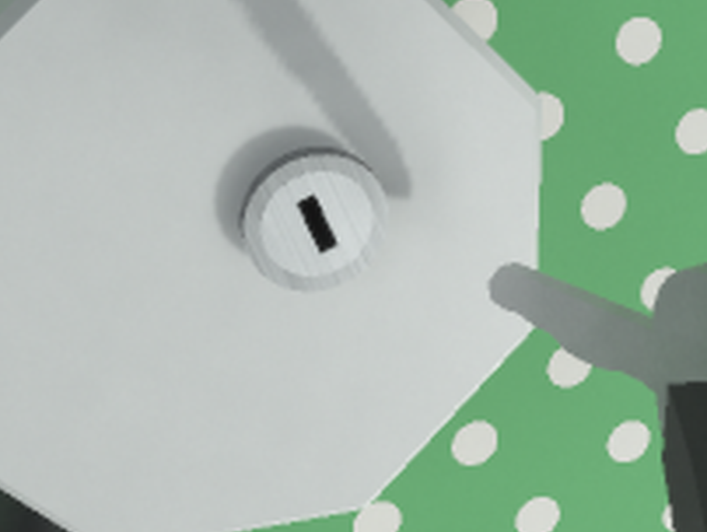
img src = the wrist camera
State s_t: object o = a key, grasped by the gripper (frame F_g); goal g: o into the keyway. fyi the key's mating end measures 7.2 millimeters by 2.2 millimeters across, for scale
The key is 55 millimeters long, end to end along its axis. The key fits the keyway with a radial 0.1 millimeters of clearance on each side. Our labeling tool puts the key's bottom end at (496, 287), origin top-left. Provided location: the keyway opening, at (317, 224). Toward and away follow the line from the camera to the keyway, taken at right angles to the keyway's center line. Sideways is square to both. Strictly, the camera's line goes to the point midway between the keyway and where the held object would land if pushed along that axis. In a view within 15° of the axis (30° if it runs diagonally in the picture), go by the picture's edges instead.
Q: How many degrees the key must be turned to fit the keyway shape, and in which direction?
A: 21° counterclockwise
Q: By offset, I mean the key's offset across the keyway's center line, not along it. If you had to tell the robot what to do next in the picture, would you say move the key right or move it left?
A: I'd say move it left.
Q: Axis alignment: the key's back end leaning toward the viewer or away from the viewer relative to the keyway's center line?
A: Toward
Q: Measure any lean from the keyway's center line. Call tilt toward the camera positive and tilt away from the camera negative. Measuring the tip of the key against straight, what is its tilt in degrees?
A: -2°
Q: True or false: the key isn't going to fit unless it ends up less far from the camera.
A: True
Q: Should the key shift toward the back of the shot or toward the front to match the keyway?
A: Toward the front
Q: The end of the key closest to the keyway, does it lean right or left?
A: It leans left.
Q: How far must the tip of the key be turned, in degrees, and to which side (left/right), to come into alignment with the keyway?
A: 17 degrees, right
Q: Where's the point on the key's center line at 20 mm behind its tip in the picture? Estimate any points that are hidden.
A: (594, 331)
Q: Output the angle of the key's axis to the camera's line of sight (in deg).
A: 35
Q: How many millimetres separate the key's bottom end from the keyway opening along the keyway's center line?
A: 7 mm
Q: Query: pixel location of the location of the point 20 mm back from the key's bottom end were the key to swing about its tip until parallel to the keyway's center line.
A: (553, 370)
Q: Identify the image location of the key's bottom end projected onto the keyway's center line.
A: (327, 247)
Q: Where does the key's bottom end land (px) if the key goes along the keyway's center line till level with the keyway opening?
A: (480, 264)
